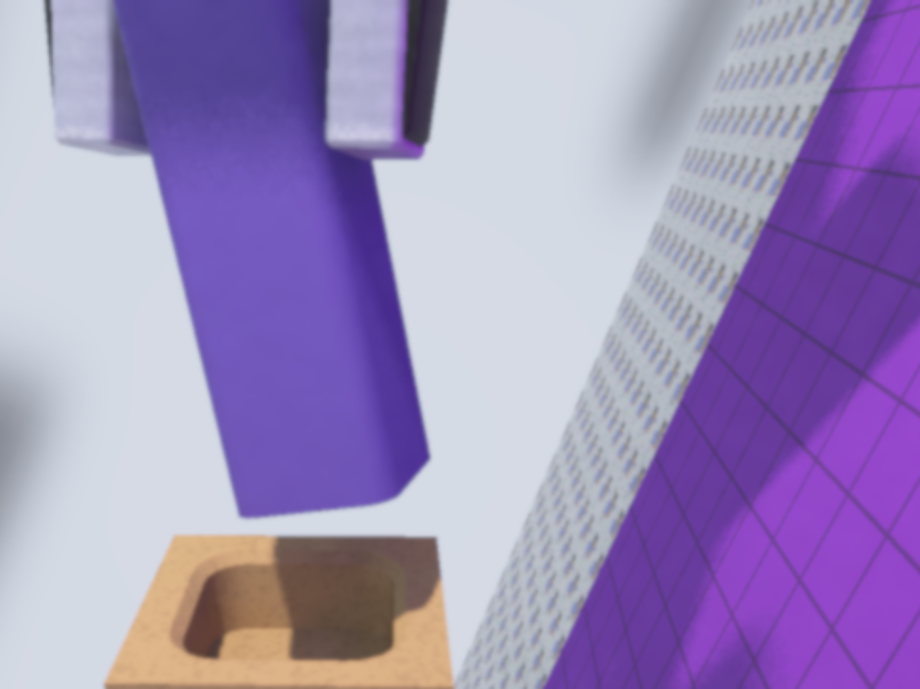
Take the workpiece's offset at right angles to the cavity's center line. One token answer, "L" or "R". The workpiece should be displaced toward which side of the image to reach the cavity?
L
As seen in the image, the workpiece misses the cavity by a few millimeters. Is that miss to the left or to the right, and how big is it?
To the right, 4.8 mm
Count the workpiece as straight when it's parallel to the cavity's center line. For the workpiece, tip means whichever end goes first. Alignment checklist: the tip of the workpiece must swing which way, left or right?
left
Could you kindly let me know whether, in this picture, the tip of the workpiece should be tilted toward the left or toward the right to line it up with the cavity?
The tip should be tilted toward the left.
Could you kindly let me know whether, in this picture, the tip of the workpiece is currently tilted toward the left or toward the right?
The tip is tilted toward the right.
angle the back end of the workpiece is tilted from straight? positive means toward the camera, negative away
-8°
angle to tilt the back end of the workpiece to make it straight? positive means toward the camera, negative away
+8°
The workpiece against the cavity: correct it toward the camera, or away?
toward the camera
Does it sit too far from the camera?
Yes.
